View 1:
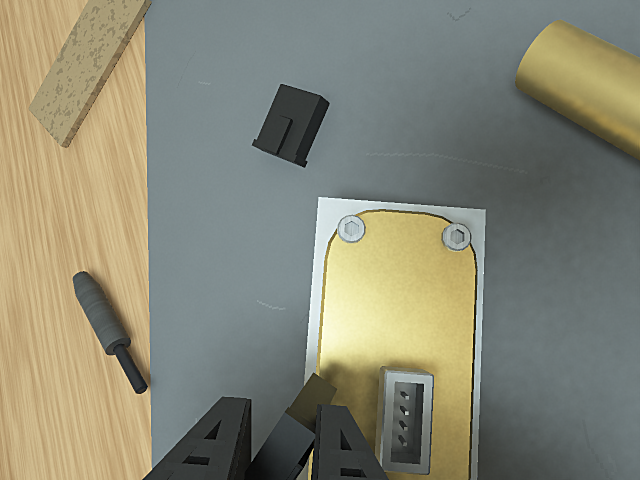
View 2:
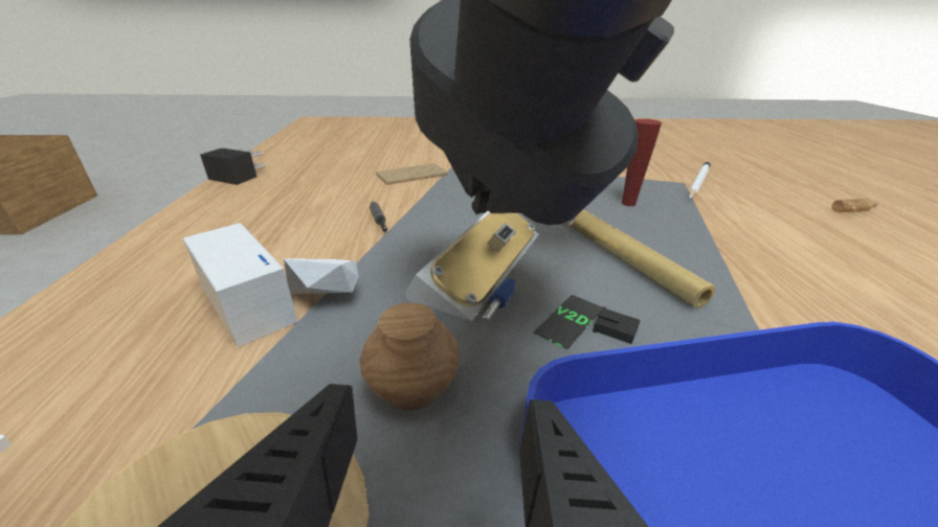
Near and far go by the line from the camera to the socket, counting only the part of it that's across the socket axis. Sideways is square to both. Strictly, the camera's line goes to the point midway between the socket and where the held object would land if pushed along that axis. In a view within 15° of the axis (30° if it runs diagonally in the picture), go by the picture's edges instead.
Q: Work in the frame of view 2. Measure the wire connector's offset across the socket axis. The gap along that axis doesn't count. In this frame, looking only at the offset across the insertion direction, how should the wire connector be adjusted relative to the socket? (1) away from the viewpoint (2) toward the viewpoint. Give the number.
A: 2

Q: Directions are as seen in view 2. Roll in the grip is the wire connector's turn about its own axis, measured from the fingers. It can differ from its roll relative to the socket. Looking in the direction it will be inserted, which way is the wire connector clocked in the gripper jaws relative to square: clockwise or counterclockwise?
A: Clockwise

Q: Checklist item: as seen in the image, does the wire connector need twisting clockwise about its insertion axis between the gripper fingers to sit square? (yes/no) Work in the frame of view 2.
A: No

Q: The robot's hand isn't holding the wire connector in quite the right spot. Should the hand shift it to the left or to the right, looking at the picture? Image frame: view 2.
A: It should shift it to the right.

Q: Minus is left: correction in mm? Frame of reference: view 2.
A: 20.0 mm

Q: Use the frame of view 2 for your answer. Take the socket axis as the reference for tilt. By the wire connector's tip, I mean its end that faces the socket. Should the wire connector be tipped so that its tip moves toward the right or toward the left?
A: Its tip should move toward the left.

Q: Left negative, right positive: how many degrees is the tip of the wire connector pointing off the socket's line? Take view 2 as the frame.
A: 14°

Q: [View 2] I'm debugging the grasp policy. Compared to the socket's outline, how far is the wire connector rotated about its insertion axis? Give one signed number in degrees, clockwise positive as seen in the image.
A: 29°

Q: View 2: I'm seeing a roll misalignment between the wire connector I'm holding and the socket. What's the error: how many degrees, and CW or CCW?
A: 29° CW

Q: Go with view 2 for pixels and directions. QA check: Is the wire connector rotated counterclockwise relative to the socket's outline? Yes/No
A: No

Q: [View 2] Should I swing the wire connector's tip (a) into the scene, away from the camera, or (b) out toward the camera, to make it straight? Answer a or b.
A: b

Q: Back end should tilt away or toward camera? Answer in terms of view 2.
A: away
